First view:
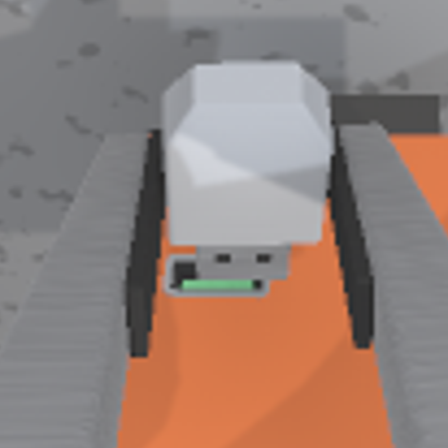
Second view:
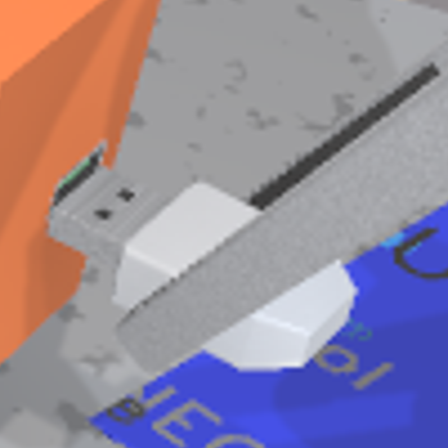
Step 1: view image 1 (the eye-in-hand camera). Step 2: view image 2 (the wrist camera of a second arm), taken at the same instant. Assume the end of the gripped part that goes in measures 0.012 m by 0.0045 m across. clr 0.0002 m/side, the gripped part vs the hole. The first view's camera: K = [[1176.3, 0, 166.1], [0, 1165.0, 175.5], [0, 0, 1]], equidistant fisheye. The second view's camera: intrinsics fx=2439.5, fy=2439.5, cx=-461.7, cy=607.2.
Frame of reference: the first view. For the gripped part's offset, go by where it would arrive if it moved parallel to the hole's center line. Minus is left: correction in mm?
-3.4 mm

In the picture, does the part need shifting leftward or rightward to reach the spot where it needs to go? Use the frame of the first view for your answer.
It needs shifting leftward.

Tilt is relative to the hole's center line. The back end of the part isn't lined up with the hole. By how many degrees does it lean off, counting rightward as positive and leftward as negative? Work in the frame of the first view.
+4.1°

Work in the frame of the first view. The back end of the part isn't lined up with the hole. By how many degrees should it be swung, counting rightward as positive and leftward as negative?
-4.1°

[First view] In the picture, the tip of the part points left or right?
left

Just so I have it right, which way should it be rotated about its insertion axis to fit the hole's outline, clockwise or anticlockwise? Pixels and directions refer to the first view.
Clockwise

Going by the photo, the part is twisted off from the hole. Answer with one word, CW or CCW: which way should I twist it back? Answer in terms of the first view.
CW
